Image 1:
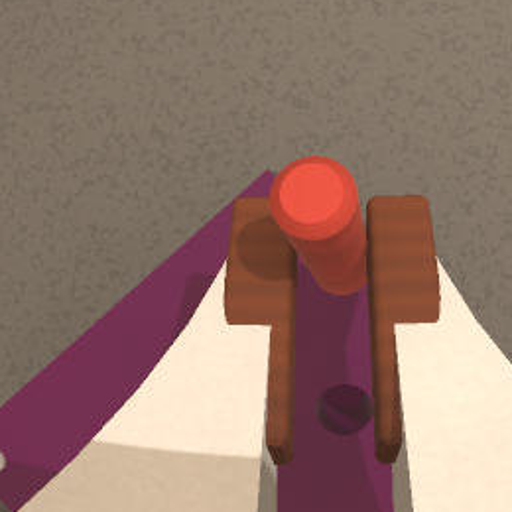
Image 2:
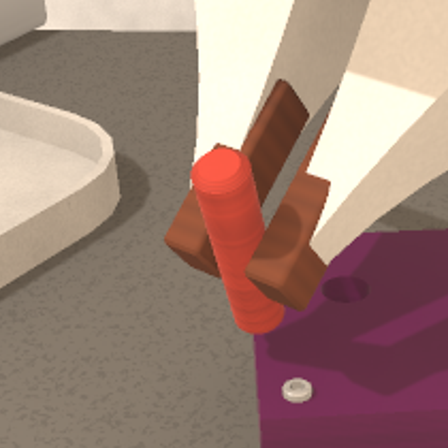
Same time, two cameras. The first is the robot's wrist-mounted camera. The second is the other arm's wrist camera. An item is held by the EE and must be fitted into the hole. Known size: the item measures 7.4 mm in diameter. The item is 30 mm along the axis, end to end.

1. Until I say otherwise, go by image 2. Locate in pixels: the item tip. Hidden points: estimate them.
(260, 318)
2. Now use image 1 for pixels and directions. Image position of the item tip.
(342, 268)
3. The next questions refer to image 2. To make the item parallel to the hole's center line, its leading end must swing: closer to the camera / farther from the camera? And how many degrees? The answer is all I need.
19° closer
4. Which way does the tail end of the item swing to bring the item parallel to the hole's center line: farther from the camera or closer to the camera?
farther
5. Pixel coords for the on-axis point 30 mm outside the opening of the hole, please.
(348, 102)
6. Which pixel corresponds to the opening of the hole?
(345, 289)
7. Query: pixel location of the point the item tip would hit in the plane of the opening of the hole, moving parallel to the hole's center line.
(262, 351)
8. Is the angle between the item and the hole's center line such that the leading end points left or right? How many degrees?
7° right
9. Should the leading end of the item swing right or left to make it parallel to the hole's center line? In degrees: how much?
7° left
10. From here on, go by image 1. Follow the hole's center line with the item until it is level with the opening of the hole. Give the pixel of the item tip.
(342, 263)
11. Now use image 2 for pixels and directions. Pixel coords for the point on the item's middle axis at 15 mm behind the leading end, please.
(241, 247)
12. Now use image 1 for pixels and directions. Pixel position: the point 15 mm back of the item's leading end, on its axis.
(330, 238)
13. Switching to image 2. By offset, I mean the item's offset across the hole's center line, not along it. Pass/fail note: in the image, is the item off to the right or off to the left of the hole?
Off to the left
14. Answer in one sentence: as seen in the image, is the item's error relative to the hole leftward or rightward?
Its error is leftward.
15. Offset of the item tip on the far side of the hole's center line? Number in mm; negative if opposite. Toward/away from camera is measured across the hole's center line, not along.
-17
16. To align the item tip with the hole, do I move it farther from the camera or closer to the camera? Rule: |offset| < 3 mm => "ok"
farther
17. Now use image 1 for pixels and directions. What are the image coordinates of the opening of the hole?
(344, 410)
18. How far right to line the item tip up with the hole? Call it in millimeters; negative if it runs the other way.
0
